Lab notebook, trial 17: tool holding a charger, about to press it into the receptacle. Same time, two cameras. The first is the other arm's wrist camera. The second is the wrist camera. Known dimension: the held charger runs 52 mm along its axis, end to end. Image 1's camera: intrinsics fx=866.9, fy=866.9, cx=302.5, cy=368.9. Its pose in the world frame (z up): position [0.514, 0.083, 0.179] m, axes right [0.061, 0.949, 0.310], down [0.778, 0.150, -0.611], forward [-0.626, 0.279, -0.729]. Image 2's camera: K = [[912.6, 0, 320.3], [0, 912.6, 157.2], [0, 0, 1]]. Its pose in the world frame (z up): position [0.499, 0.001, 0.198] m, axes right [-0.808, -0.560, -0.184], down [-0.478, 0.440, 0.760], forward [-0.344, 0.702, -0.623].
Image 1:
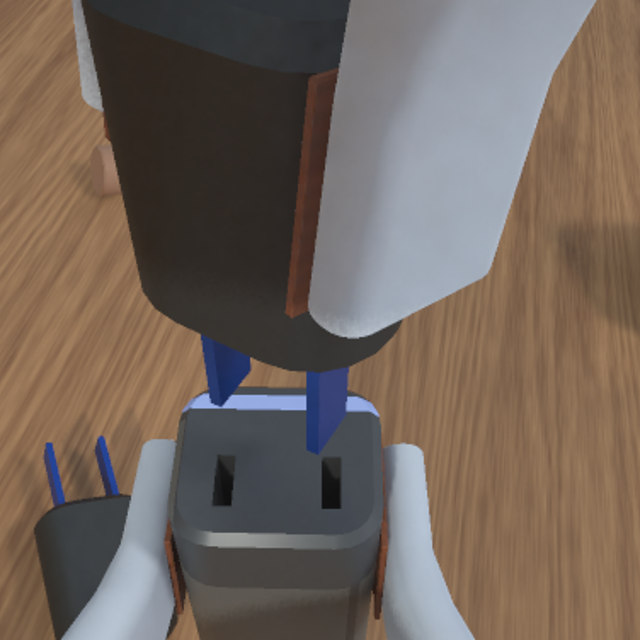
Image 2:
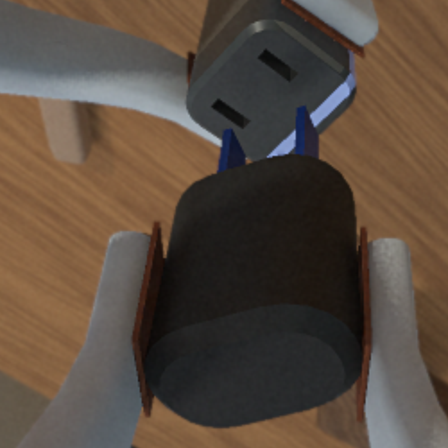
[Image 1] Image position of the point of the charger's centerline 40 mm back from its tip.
(264, 107)

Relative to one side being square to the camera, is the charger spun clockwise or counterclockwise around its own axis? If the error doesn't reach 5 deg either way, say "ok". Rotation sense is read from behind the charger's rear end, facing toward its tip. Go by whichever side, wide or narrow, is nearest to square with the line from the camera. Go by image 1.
clockwise

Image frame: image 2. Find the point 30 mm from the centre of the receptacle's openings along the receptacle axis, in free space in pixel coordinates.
(241, 200)

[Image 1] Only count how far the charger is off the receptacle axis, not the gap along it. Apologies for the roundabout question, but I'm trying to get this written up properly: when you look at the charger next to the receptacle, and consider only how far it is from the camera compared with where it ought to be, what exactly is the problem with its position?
It's too far from the camera

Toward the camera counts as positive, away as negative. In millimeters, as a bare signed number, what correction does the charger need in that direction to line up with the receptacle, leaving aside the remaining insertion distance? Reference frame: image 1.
4.3

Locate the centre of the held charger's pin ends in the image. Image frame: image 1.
(277, 410)

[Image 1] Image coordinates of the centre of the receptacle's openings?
(277, 481)

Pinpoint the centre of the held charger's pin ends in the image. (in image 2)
(271, 131)

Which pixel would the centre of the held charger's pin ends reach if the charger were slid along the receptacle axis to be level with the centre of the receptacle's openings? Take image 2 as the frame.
(273, 104)

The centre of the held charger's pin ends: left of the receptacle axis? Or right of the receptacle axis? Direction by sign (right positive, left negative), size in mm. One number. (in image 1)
0.4

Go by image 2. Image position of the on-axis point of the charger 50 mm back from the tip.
(253, 367)

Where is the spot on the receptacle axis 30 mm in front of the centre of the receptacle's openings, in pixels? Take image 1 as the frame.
(268, 308)

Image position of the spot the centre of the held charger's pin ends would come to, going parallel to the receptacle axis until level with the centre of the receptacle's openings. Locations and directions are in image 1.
(279, 450)

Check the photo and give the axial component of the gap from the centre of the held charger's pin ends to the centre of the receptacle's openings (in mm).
8.3 mm

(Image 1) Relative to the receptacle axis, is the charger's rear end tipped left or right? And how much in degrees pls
0 deg

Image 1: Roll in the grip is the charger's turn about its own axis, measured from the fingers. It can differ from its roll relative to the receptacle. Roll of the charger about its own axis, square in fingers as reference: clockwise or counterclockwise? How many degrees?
counterclockwise, 22 deg

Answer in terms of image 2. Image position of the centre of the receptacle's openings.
(253, 90)

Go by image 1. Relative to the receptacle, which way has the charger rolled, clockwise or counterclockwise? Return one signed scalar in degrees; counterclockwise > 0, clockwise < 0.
-29

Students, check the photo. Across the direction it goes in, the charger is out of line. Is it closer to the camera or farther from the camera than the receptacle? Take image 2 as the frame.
Farther
